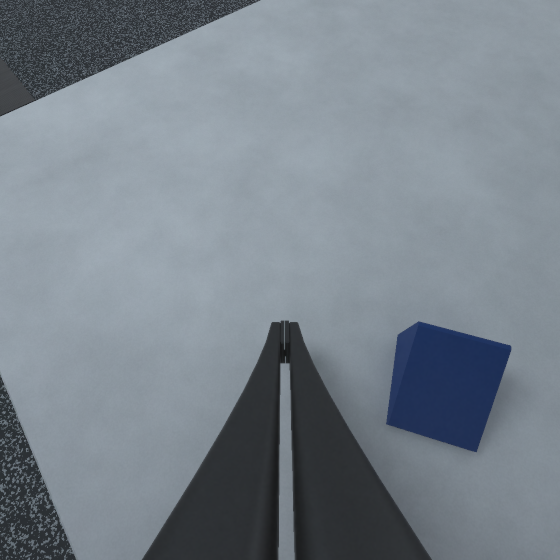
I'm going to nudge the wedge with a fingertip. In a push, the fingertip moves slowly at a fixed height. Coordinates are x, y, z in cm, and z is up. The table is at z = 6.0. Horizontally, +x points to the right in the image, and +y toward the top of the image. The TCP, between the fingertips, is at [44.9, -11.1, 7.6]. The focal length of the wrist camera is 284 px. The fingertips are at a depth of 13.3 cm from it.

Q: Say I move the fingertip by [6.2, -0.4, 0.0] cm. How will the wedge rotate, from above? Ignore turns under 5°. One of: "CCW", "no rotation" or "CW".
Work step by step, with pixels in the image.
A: The push goes from [284, 330] to [419, 338].
In the image, it goes mostly right.
The center of mass is at [442, 374]. Projected to the push's height, it's at [450, 372].
The push's line passes above the center of mass.
Pushing right, above the center of mass, turns it clockwise.
Answer: CW
